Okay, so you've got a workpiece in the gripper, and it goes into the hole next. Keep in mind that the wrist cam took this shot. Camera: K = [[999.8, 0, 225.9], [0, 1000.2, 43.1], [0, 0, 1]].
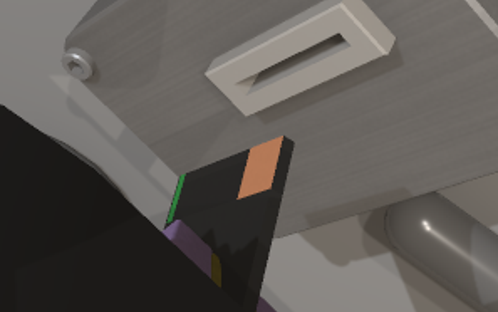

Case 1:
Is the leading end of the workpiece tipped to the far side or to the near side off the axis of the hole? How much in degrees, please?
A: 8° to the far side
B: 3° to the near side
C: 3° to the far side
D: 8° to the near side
D
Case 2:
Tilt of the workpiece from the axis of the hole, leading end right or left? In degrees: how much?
13° left
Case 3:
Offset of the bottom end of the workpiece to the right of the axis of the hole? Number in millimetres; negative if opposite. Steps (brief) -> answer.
Leading end at (234, 159), hole at (289, 66)
Gap along the axis ≈ 20.6 mm
Pushed straight in, it lands at (288, 65)
Its miss has a component of 1.5 px left
Scale that way ≈ 6.42 px/mm
Offset = 1.5 / 6.42 = 0.2 mm
Answer: -0.2
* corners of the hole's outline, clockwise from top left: (234, 84), (339, 32), (351, 46), (245, 96)
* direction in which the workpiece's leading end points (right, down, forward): [0.24, -0.80, 0.55]
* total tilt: 15°
